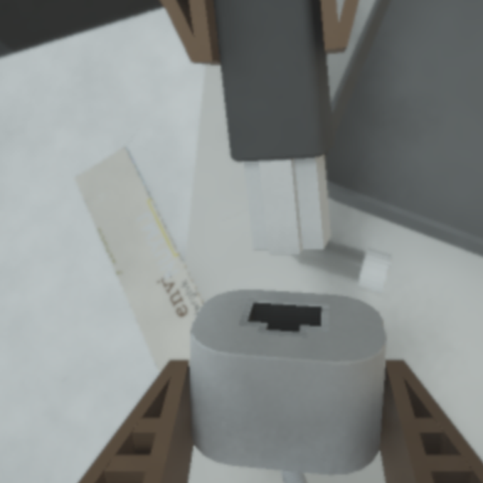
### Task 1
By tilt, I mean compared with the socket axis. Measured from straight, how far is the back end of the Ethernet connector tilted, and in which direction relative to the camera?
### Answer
2°, away from the camera

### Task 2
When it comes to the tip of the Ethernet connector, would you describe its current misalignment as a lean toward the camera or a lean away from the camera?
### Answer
Toward

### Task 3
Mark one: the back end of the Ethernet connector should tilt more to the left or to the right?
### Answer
right

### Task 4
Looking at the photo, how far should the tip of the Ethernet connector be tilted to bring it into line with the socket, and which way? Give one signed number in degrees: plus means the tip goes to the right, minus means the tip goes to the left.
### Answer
-7°

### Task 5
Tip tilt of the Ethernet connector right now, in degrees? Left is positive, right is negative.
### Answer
-7°

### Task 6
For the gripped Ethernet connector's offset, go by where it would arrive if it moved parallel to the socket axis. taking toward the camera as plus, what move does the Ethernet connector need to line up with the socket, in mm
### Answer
+1.4 mm

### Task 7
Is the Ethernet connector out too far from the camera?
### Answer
Yes

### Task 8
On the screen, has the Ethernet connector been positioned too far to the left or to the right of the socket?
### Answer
It has been positioned too far to the right.

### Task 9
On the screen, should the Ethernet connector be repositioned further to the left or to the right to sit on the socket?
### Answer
It should be repositioned further to the left.

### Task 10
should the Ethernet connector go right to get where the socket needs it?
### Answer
no
